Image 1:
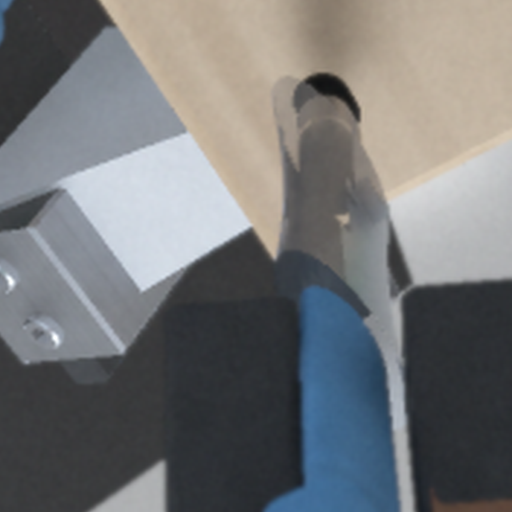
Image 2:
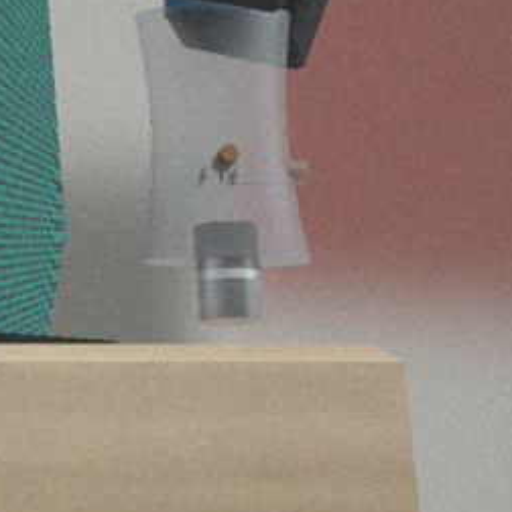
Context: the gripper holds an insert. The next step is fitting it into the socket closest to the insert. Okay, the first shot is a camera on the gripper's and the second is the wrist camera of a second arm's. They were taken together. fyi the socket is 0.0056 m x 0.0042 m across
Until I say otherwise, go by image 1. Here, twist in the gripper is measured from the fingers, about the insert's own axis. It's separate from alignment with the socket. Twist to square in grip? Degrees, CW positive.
+25°
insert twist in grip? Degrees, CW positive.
-25°
